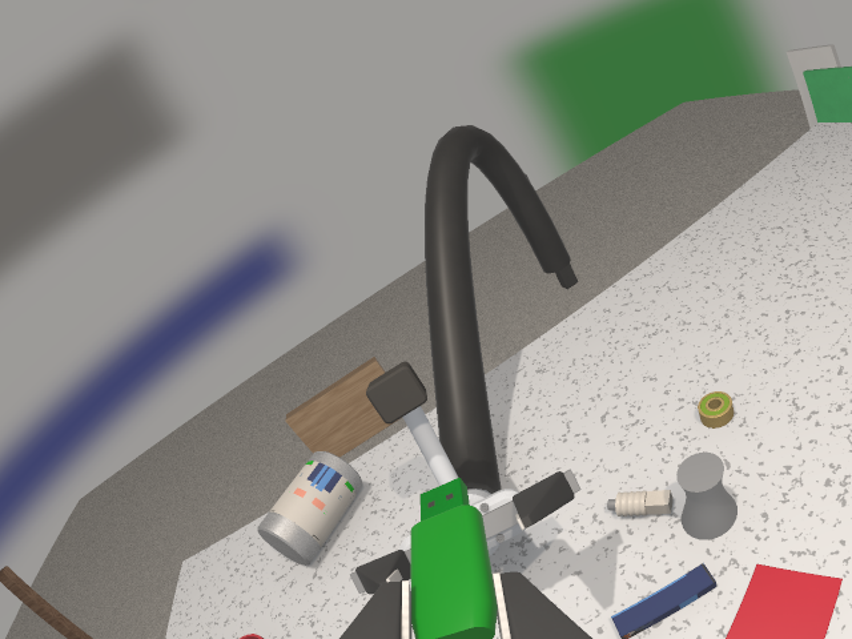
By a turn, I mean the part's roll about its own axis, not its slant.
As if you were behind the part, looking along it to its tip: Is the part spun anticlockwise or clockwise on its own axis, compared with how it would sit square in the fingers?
Anticlockwise

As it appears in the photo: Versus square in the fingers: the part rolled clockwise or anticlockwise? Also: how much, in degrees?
25 degrees anticlockwise

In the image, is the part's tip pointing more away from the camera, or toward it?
Away
